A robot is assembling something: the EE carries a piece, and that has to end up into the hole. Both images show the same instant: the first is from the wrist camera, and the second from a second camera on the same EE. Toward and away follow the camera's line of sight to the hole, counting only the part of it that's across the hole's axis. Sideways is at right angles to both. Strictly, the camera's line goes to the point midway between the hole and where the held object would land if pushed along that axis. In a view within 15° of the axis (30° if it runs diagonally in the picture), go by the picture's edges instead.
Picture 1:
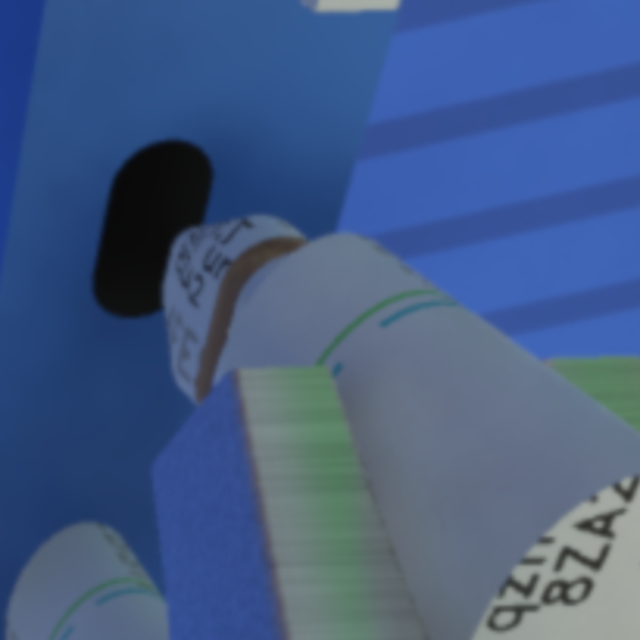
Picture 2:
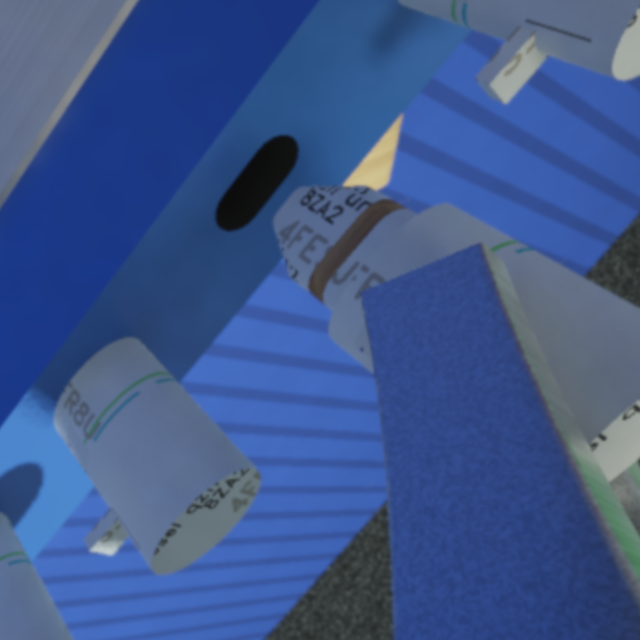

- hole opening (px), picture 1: (151, 231)
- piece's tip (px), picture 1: (189, 267)
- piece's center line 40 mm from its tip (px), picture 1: (486, 546)
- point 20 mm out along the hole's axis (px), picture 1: (260, 334)
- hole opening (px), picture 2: (256, 184)
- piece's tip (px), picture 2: (290, 207)
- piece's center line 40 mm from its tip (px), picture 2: (546, 381)
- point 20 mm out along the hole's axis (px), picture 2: (354, 250)
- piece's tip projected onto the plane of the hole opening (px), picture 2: (256, 184)
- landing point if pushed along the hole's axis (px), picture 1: (151, 231)

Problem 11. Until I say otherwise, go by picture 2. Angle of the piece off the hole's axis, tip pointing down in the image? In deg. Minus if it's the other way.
0
